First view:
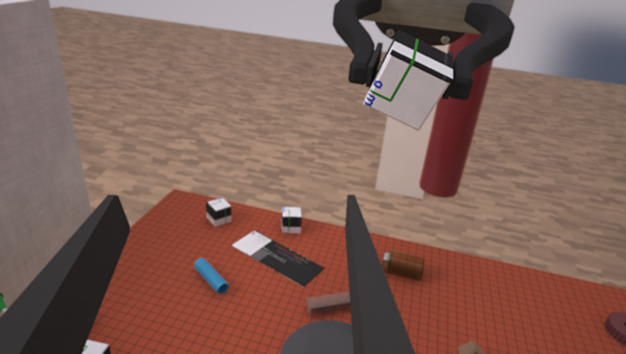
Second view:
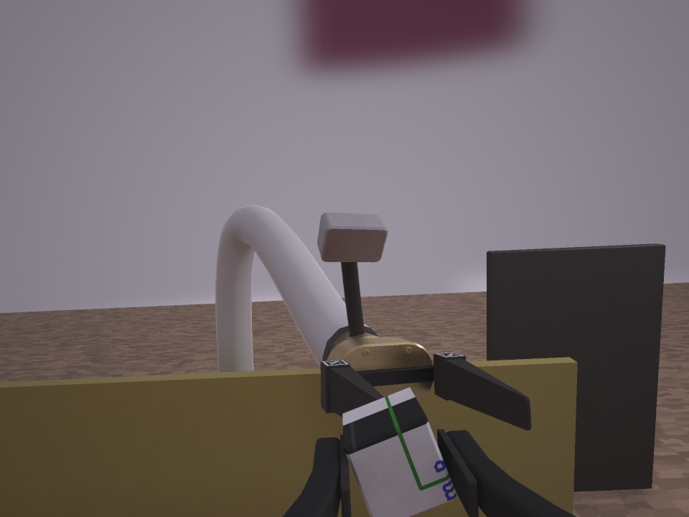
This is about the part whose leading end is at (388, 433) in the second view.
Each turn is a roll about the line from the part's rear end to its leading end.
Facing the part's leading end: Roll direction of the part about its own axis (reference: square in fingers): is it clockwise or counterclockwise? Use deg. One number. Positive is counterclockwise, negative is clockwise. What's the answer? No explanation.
-18
